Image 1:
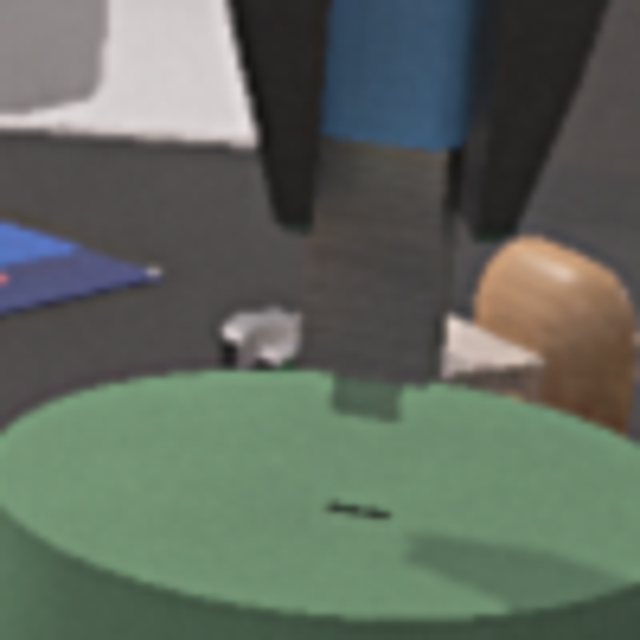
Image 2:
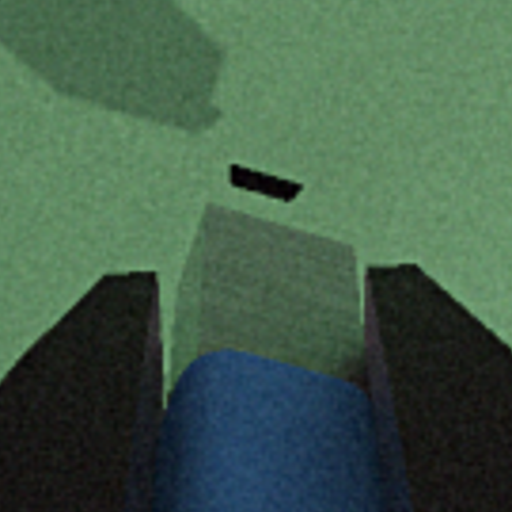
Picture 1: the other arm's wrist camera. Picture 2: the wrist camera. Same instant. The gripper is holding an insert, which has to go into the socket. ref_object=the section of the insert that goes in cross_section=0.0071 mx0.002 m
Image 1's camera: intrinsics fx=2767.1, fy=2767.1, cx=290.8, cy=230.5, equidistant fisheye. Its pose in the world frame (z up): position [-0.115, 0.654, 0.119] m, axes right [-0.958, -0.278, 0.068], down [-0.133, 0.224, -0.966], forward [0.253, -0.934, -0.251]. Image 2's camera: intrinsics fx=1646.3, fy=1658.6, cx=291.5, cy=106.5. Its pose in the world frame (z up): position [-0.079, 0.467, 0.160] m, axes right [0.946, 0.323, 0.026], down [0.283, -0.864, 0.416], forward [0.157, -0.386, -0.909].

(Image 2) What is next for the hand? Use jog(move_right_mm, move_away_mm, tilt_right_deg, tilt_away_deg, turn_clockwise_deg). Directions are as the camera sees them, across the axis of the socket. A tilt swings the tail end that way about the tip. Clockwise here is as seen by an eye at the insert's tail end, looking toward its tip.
jog(0.0, -0.1, 0, 1, 0)
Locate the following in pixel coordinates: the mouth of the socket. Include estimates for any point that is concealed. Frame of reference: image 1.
[358, 511]
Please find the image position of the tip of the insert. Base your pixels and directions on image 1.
[366, 415]
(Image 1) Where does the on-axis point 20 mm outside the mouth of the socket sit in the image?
[373, 320]
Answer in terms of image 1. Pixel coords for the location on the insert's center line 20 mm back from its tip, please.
[383, 221]
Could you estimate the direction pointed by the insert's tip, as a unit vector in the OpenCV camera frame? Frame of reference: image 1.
[-0.08, 0.96, 0.26]
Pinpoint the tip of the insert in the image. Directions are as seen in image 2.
[264, 237]
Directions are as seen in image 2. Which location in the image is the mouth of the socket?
[263, 184]
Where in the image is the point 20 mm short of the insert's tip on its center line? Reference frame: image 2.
[266, 362]
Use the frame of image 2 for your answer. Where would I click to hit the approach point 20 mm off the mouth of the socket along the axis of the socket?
[266, 295]
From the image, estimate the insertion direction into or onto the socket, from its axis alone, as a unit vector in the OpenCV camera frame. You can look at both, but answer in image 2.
[-0.03, -0.42, 0.91]
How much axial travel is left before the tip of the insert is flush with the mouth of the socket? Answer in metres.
0.0101 m
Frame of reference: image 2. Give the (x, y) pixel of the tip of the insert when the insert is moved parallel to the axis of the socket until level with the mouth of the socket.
[263, 184]
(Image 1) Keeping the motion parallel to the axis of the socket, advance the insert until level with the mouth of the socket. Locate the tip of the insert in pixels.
[358, 510]
